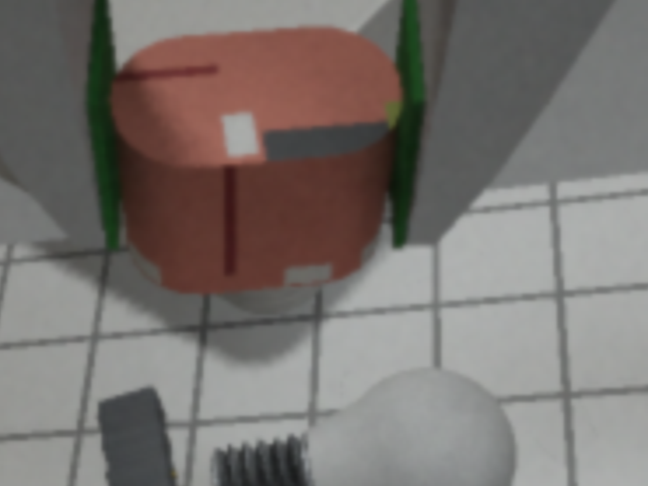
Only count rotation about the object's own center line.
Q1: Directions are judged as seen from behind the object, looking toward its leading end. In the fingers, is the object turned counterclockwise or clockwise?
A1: Counterclockwise
